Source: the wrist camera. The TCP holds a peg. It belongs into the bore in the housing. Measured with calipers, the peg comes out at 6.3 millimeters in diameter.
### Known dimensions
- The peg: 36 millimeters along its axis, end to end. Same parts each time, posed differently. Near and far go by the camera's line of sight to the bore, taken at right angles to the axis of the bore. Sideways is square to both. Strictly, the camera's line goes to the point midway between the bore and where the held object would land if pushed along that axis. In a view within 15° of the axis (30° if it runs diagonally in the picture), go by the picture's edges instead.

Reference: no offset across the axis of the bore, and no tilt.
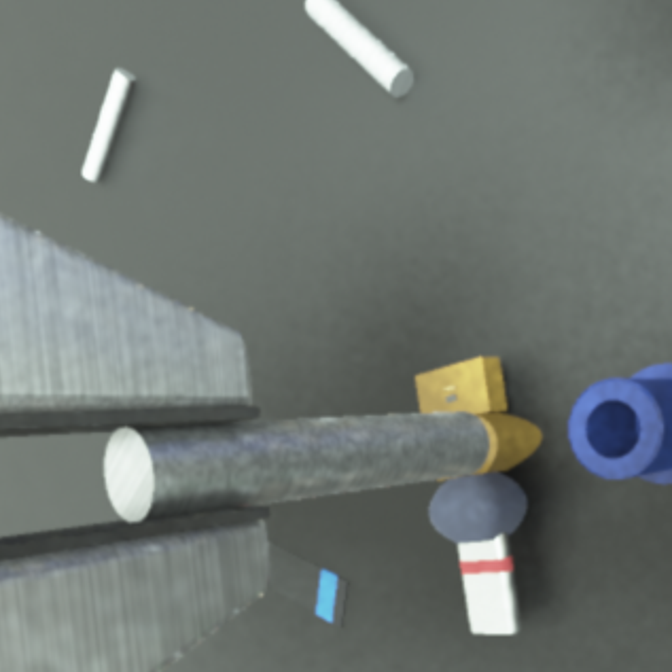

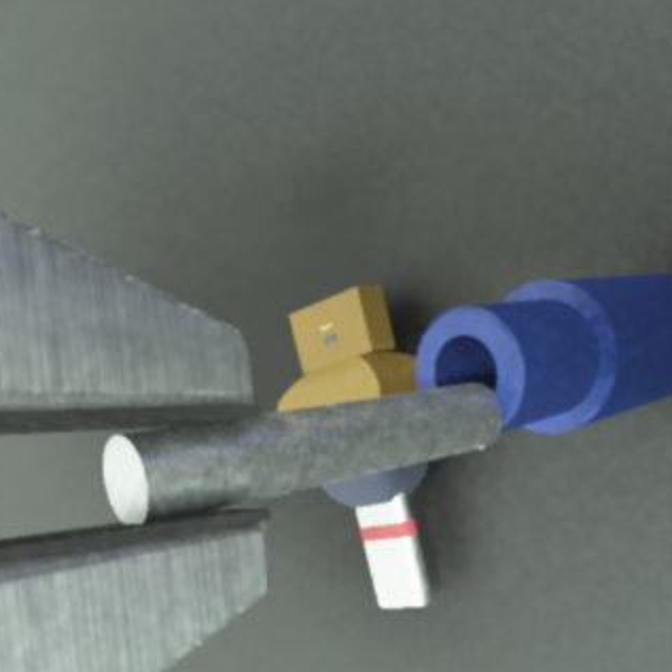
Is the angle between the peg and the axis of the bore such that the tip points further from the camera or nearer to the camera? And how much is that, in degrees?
nearer, 4.7 degrees
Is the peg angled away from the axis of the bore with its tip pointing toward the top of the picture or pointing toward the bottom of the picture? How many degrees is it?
down, 2.5 degrees
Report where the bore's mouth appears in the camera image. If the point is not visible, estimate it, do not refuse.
(464, 374)

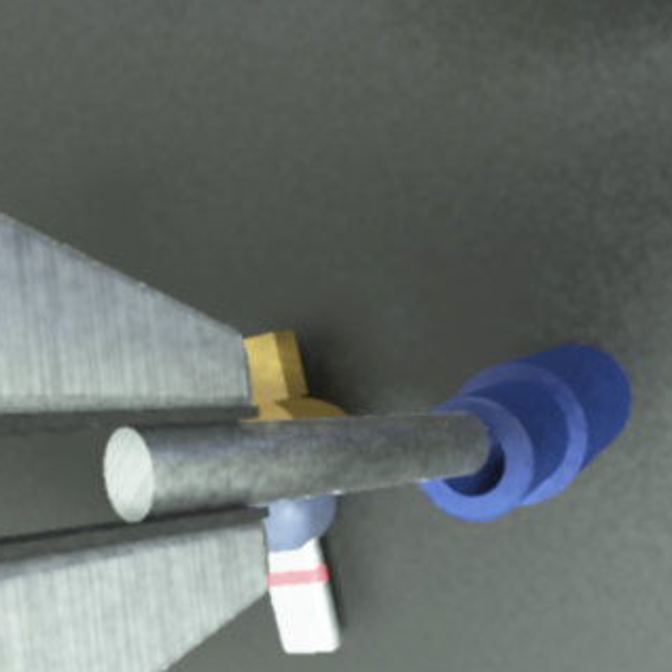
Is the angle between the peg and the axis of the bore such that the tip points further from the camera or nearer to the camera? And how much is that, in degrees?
nearer, 12.2 degrees
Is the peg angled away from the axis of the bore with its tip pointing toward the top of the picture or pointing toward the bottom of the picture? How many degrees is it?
down, 13.5 degrees
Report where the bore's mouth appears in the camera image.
(469, 460)

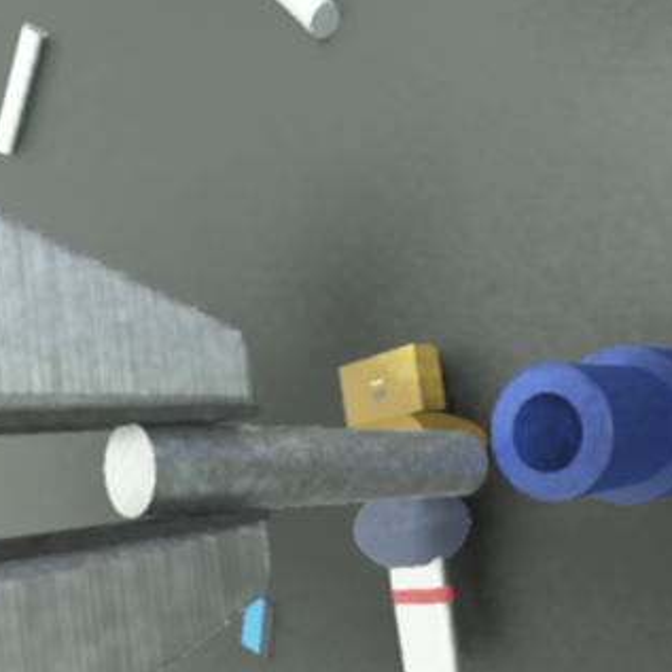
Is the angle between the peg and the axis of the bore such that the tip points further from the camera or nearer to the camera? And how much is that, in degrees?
further, 0.4 degrees
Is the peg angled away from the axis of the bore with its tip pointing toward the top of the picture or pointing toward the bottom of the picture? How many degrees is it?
down, 3.6 degrees
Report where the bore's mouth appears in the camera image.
(546, 432)

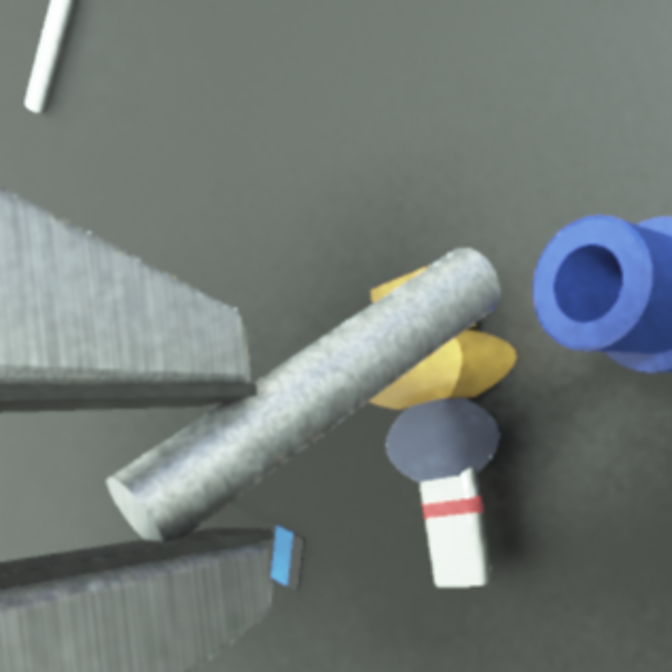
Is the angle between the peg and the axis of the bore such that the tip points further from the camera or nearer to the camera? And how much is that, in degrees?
nearer, 2.1 degrees
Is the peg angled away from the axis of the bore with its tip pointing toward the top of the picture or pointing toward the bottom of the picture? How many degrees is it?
up, 30.9 degrees
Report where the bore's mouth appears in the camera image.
(587, 283)

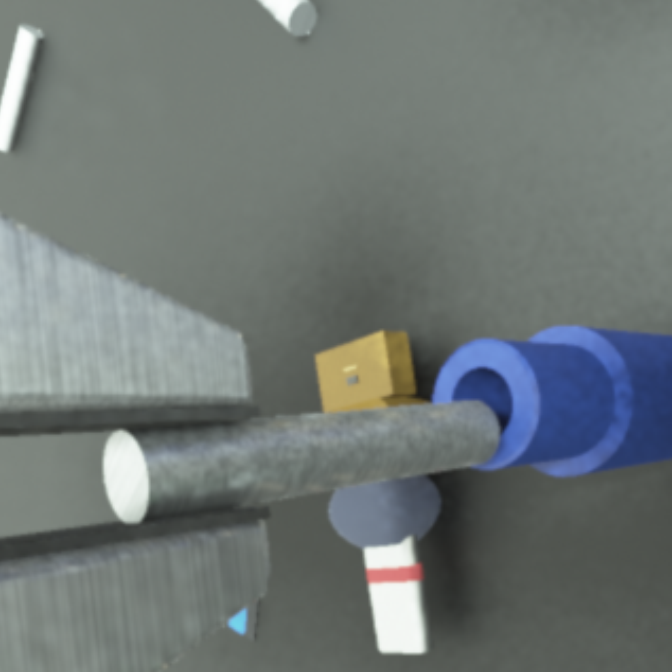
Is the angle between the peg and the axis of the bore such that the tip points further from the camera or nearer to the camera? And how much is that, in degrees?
nearer, 2.8 degrees
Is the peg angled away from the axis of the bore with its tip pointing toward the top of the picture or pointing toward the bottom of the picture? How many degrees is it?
up, 1.9 degrees
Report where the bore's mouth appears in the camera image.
(481, 405)

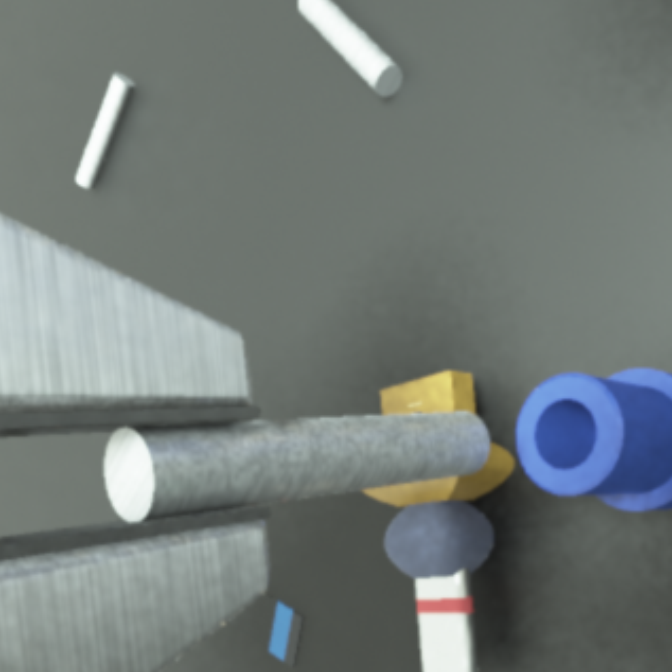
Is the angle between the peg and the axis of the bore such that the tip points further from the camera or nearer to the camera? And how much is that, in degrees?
further, 2.0 degrees
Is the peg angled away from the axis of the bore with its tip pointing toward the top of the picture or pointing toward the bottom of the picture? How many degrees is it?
up, 5.3 degrees
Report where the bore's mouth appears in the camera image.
(564, 434)

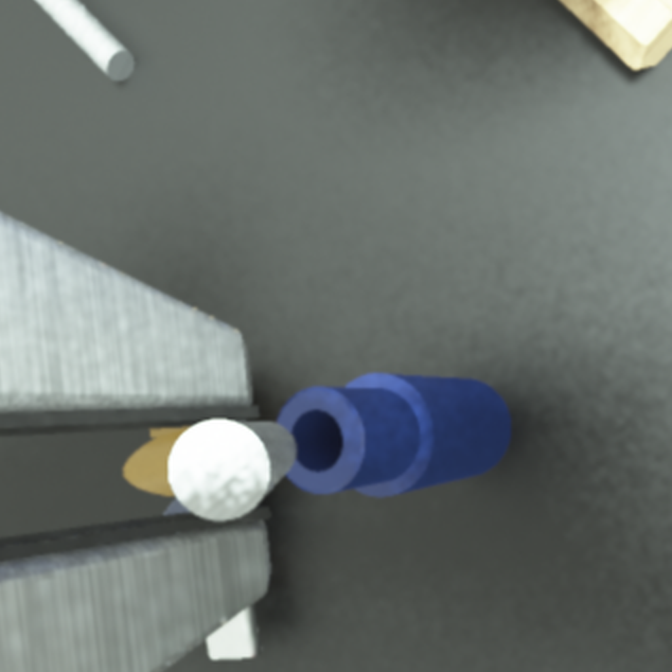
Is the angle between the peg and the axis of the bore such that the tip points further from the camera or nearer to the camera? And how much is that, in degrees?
further, 31.7 degrees
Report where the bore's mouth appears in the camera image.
(316, 441)
